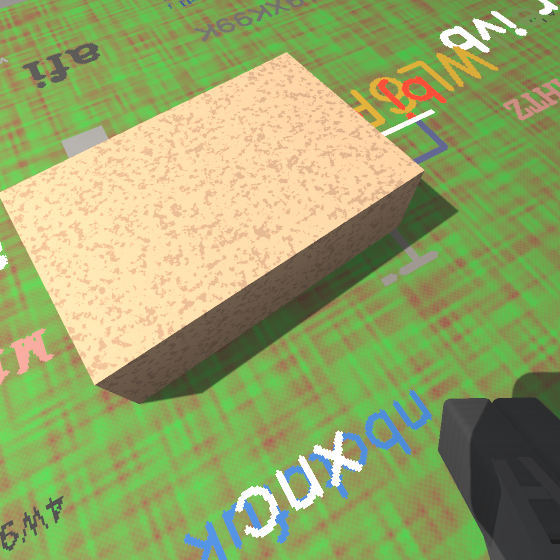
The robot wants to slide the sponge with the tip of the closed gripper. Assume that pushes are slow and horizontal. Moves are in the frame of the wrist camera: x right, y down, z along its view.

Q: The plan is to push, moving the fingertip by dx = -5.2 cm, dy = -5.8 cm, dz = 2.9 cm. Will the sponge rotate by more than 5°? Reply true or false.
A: true

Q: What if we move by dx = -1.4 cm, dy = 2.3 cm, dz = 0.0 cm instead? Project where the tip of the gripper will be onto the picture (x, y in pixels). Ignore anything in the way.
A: (426, 528)
